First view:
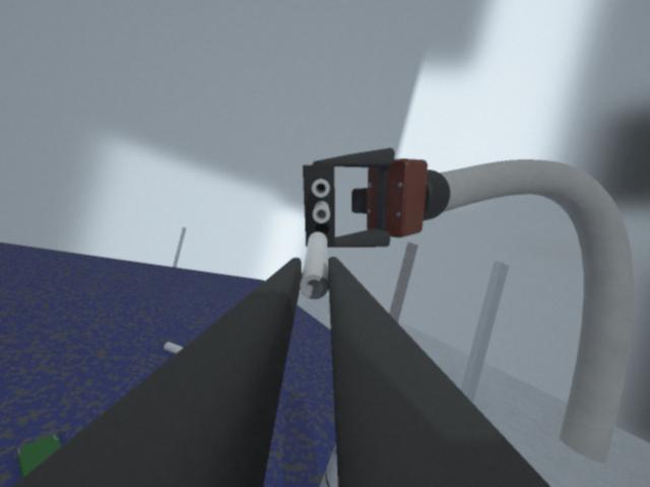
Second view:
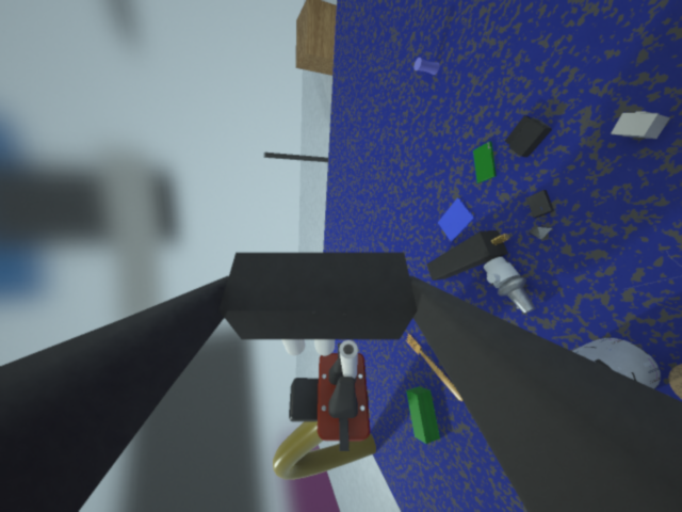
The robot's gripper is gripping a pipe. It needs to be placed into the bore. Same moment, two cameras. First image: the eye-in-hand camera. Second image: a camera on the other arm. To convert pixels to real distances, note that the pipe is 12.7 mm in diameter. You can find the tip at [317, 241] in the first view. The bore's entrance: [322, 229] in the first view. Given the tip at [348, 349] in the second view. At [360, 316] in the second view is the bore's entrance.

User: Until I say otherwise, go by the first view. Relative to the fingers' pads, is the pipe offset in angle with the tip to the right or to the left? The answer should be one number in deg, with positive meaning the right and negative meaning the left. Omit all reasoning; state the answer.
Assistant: 0

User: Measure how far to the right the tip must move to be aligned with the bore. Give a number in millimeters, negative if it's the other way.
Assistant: +3

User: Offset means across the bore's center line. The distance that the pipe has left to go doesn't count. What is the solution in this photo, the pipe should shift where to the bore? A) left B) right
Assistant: B

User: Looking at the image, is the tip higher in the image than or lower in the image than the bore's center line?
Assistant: higher

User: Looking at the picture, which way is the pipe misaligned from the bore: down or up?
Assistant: Up

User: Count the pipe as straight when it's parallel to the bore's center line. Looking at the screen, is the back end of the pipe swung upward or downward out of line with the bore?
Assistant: downward

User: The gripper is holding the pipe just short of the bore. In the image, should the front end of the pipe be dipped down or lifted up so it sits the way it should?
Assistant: down

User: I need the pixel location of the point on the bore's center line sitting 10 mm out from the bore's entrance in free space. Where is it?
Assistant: [322, 231]

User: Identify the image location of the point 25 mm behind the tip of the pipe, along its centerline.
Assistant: [316, 253]

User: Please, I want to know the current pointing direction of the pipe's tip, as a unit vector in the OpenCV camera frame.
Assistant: [0.04, -0.32, 0.95]

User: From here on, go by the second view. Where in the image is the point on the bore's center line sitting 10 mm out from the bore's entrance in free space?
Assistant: [358, 324]

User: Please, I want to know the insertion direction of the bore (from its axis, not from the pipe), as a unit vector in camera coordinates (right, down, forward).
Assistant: [0.00, -0.61, -0.80]

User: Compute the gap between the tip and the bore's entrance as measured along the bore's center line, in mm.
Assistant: 59

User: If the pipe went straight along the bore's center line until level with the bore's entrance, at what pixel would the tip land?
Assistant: [355, 312]

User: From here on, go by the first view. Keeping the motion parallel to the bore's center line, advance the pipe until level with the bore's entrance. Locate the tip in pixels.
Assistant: [319, 226]
